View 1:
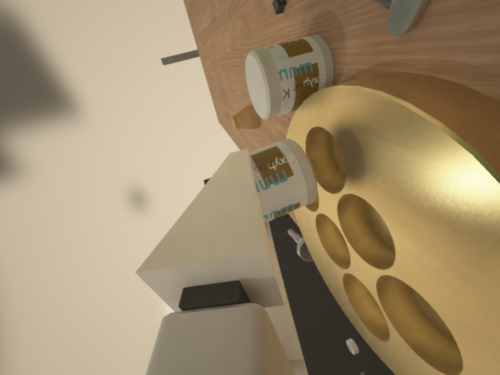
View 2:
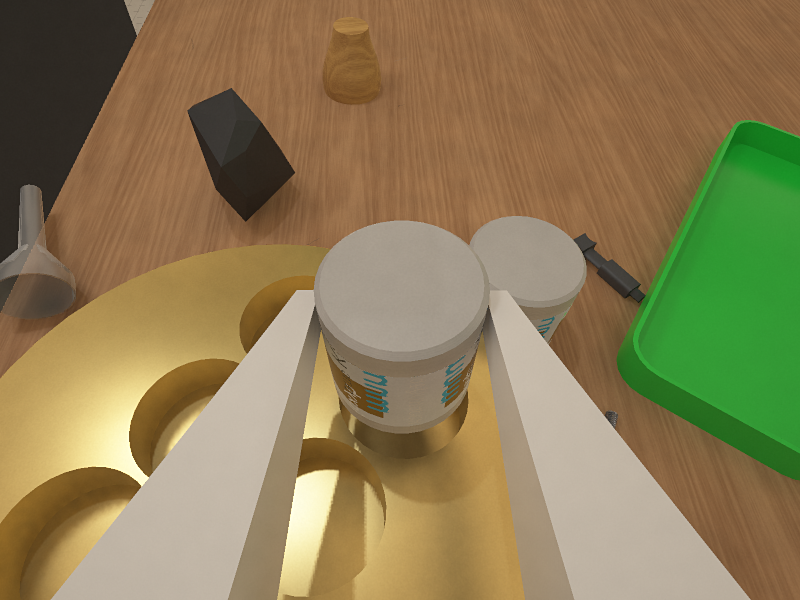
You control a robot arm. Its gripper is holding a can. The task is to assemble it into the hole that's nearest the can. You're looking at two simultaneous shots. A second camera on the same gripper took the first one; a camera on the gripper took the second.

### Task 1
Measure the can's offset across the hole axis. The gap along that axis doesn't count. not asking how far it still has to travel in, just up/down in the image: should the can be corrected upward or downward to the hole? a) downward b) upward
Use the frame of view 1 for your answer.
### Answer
b

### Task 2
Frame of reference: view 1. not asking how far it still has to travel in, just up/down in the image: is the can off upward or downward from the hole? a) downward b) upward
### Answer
a

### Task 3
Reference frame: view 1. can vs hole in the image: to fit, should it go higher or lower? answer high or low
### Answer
high

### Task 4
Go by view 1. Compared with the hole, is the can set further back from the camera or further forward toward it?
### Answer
Further back

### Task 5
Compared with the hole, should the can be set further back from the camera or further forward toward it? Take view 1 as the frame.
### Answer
Further forward

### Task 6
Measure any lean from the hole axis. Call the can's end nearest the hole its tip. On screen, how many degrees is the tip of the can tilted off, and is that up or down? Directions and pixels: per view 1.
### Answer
3°, up

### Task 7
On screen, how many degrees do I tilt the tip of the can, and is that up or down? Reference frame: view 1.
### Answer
3°, down

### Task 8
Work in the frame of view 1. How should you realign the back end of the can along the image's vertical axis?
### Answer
Tilt it up

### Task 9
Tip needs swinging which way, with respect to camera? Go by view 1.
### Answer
Away from the camera.

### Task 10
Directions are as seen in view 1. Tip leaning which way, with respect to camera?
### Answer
Toward the camera.

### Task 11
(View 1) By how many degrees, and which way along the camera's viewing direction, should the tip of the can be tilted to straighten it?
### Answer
2° away from the camera
